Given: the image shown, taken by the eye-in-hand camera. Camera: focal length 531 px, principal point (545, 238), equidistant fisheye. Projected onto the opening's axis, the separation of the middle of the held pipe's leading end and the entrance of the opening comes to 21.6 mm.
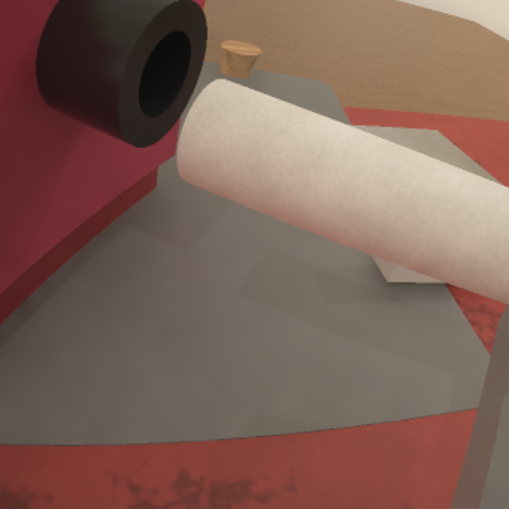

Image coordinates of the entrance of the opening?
(165, 74)
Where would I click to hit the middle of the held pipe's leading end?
(205, 130)
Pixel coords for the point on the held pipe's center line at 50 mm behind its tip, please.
(454, 226)
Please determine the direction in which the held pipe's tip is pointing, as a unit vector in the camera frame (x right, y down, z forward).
[-0.91, -0.35, -0.24]
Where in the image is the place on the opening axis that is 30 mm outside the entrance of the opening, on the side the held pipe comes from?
(278, 118)
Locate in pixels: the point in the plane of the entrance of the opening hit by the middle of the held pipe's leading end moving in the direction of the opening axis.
(120, 95)
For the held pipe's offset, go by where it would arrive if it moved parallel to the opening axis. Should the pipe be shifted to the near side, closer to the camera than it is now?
No
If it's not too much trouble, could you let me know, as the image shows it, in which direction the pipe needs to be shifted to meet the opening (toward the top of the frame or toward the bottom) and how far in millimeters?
Toward the top of the frame, 7 mm
